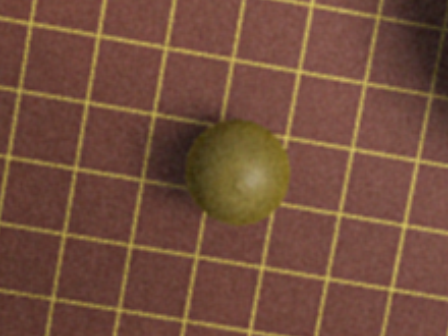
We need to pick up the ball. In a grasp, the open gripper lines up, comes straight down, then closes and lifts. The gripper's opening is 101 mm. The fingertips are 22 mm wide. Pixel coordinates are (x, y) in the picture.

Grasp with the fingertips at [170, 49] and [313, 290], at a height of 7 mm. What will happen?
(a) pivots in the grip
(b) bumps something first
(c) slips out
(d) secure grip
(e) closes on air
d
